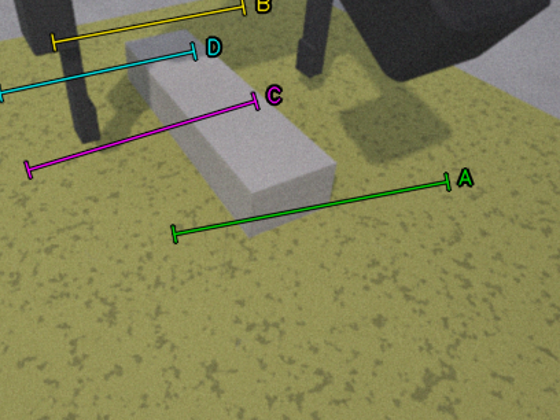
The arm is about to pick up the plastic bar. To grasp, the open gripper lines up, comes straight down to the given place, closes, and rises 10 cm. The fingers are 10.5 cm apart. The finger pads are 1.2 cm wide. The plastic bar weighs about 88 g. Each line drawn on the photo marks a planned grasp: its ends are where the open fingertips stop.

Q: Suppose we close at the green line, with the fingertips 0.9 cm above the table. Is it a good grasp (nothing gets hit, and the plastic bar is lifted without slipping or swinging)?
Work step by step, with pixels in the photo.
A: Open fingertips: (174, 234) and (447, 181)
Way in: clear.
The fingers overlap it by 1.2 cm from their tips.
They meet a corner or a slope.
That's too steep for friction to hold.
Answer: No.
